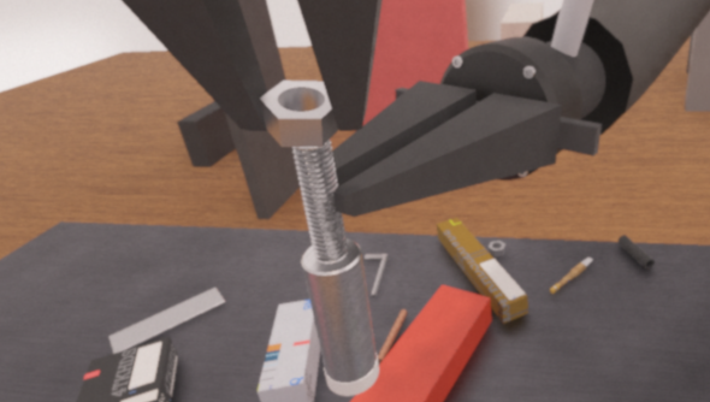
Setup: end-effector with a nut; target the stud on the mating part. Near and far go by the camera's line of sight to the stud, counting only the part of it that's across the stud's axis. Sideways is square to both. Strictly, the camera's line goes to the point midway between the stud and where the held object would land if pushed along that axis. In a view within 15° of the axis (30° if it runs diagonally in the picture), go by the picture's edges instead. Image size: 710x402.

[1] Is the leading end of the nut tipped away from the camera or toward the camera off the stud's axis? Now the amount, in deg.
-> 13.9° away

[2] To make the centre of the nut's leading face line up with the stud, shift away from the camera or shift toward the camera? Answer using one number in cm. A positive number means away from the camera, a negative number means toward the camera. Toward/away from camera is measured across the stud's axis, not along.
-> 0.4

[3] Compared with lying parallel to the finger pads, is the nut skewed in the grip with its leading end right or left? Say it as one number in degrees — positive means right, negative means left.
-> -9.0

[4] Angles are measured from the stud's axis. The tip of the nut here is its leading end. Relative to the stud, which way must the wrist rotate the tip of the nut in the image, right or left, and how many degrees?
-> Right, 4.5 degrees

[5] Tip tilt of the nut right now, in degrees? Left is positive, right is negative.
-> +4.5°
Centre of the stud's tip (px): [310, 140]
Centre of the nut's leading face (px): [303, 127]
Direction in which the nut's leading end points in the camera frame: [-0.15, 0.75, 0.64]
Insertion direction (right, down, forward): [0.01, 0.88, 0.48]
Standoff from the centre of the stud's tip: 0.5 cm
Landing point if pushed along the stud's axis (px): [307, 146]
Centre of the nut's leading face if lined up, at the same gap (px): [307, 121]
